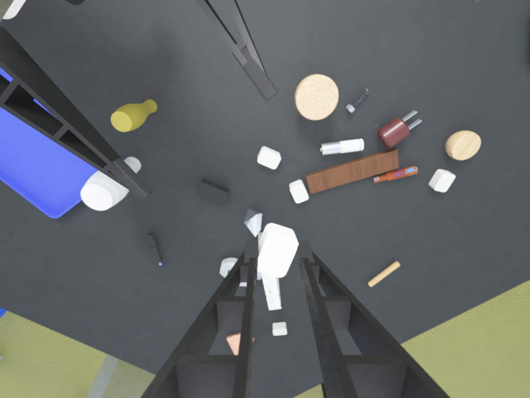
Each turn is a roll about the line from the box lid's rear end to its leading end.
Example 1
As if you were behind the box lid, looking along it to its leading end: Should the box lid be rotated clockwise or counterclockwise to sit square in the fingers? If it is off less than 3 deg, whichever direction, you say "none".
counterclockwise

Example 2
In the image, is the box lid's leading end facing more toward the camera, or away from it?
away

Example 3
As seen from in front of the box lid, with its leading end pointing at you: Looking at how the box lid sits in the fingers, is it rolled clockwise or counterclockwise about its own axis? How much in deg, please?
20 deg counterclockwise

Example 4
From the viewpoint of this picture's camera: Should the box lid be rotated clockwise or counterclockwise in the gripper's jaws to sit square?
counterclockwise

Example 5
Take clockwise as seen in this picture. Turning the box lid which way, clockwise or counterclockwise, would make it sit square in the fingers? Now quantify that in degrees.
20 deg counterclockwise
